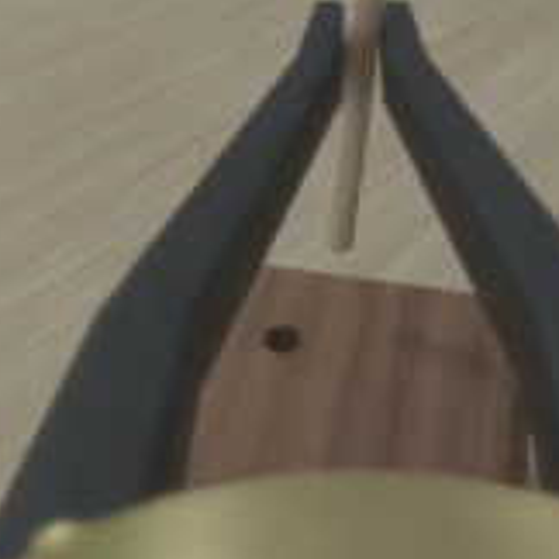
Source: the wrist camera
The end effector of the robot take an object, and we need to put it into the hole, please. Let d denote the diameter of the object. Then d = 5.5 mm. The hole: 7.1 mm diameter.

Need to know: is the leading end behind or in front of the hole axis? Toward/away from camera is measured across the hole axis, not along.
Behind
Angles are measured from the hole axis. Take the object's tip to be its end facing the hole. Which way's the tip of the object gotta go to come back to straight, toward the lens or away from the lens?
Toward
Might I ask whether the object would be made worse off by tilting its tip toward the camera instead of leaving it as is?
No
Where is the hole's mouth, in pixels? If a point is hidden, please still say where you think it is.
[283, 339]
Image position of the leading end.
[337, 245]
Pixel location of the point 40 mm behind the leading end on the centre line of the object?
[361, 53]
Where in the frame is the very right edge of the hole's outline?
[302, 338]
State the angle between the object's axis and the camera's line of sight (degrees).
50°
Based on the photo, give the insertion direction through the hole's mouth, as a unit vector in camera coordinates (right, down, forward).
[-0.02, 0.90, 0.43]
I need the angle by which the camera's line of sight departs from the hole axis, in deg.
48°
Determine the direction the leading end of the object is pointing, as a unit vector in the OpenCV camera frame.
[-0.11, 0.88, 0.47]
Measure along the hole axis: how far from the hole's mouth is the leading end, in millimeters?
15.8 mm
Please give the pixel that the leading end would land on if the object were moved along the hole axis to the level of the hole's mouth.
[336, 313]
